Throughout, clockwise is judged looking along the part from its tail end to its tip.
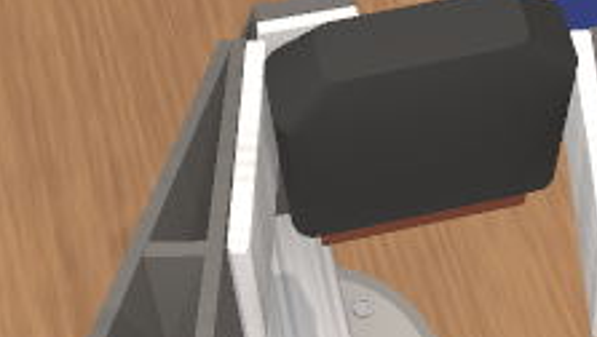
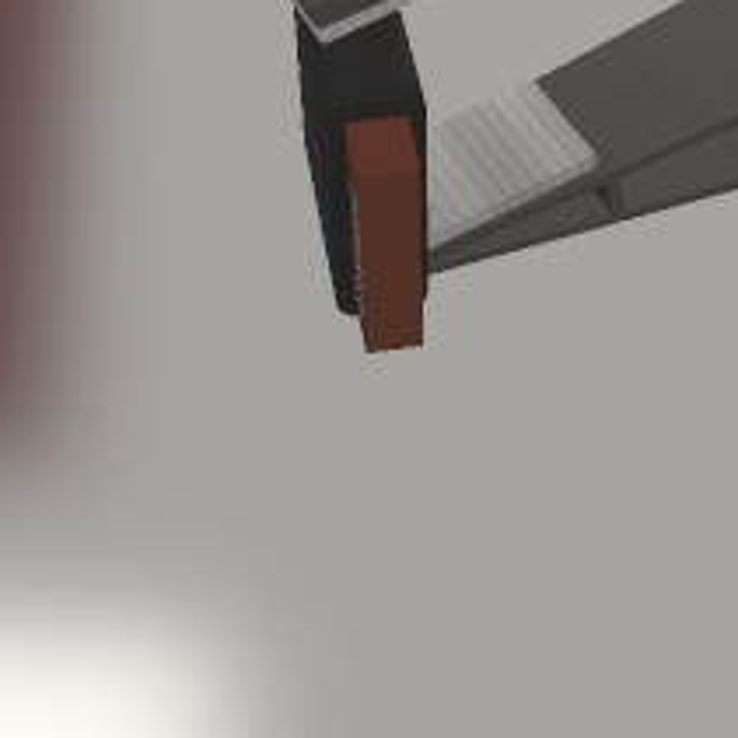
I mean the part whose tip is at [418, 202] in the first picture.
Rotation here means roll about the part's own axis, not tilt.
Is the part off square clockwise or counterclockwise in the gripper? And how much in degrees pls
11° counterclockwise

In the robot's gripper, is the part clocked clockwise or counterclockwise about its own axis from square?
Counterclockwise
